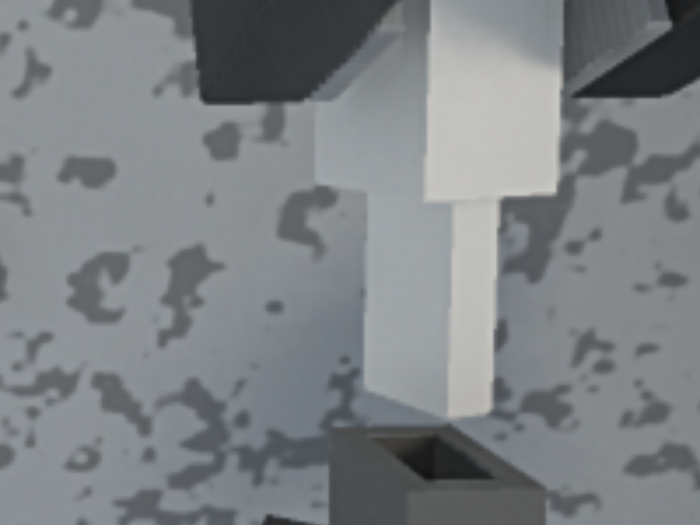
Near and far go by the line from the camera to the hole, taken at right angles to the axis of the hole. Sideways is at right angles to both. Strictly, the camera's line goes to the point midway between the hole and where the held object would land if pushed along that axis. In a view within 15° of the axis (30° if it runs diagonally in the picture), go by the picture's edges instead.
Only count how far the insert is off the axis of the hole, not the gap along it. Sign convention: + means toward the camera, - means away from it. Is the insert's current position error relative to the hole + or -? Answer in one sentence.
The error is -.
